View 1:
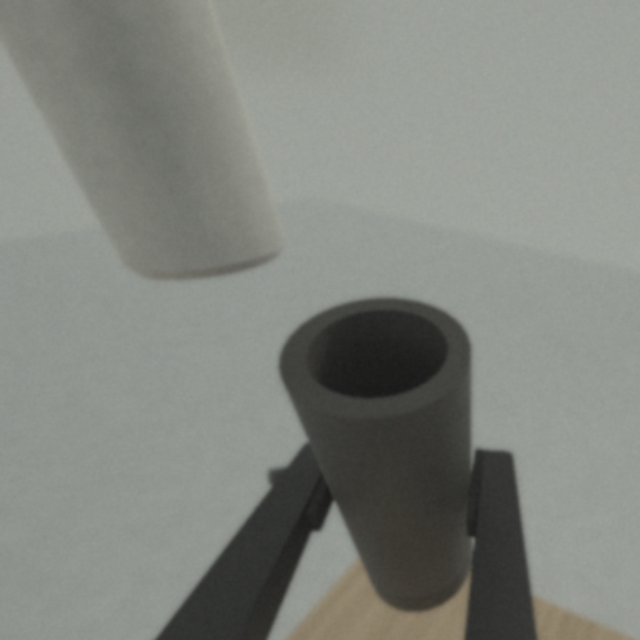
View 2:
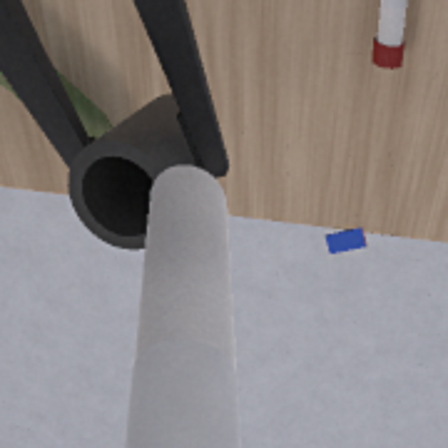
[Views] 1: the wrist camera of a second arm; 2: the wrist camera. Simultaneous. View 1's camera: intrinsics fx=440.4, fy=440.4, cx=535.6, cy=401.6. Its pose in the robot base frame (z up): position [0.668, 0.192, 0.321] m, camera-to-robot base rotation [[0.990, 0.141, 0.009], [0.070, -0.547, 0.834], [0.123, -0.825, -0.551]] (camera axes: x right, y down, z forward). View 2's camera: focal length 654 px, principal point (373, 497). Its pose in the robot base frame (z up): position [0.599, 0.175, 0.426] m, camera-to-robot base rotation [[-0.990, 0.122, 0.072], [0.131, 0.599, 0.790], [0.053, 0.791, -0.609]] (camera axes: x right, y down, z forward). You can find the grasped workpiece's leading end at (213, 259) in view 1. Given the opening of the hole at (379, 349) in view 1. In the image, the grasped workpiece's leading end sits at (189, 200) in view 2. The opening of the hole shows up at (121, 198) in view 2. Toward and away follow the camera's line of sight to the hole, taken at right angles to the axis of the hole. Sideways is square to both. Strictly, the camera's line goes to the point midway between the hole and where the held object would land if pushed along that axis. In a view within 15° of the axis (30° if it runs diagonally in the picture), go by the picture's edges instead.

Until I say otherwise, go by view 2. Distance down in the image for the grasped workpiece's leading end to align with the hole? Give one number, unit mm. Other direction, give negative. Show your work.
Leading end at (189, 200), hole at (121, 198)
Gap along the axis ≈ 8.4 mm
Pushed straight in, it lands at (197, 188)
Its miss has a component of 9.0 px up in the image
Scale that way ≈ 5.48 px/mm
Offset = 9.0 / 5.48 = 1.6 mm
=> 1.6
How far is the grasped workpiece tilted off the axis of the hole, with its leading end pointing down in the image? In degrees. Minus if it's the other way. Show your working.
Leading end at (189, 200)
50 mm back along its center line: (185, 366)
If it were straight, that would be at (113, 311)
The difference has a component of 62.0 px down in the image
At about 7.08 px/mm, that's 62.0 / 7.08 = 8.8 mm
Its tail end leans asin(8.8 / 50) = 10° that way, so its leading end points up in the image
=> -10
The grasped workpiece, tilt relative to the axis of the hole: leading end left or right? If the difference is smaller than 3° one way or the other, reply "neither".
Left
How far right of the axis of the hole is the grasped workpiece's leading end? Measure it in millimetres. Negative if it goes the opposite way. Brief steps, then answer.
Leading end at (189, 200), hole at (121, 198)
Gap along the axis ≈ 8.4 mm
Pushed straight in, it lands at (197, 188)
Its miss has a component of 77.7 px right
Scale that way ≈ 5.06 px/mm
Offset = 77.7 / 5.06 = 15.4 mm
=> 15.4
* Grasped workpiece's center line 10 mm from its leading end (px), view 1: (164, 141)
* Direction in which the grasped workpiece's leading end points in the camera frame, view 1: [0.00, 0.82, 0.57]
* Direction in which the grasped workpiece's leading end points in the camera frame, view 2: [-0.17, -0.75, 0.64]
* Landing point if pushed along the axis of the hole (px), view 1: (245, 327)
